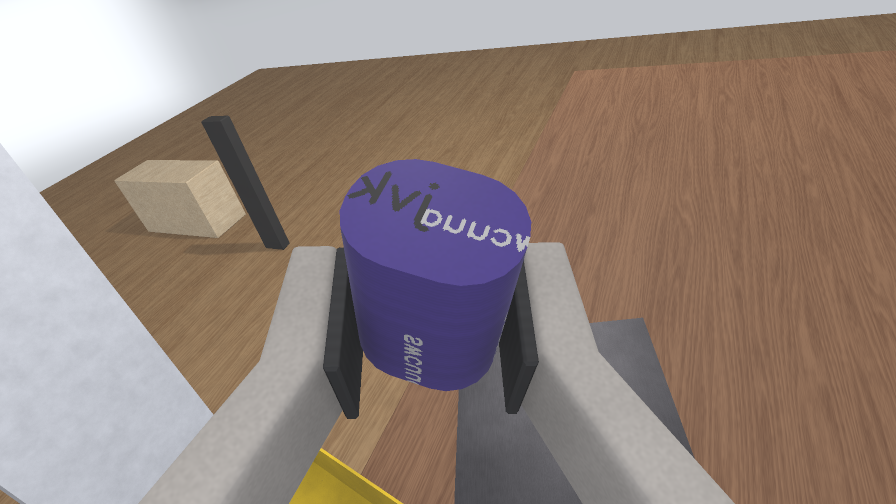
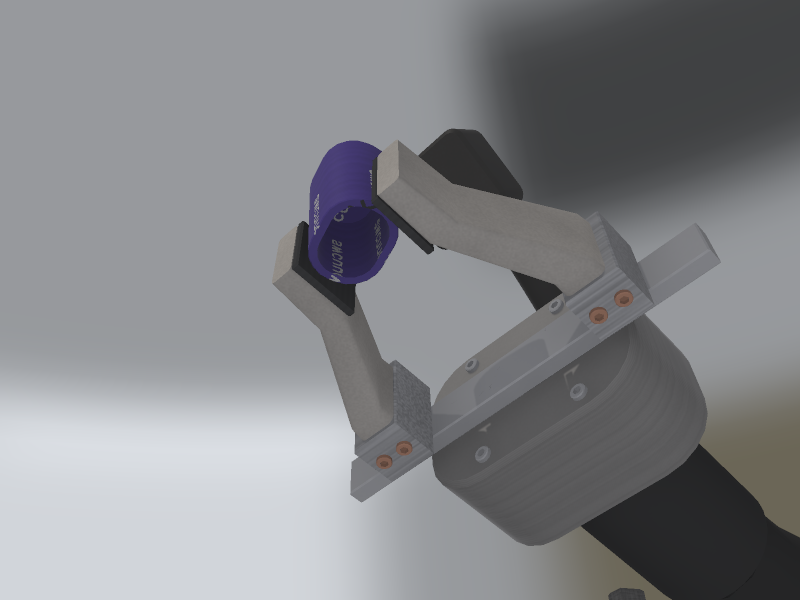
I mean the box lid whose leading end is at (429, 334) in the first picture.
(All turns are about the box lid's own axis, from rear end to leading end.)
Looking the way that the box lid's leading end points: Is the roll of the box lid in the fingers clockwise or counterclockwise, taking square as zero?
clockwise
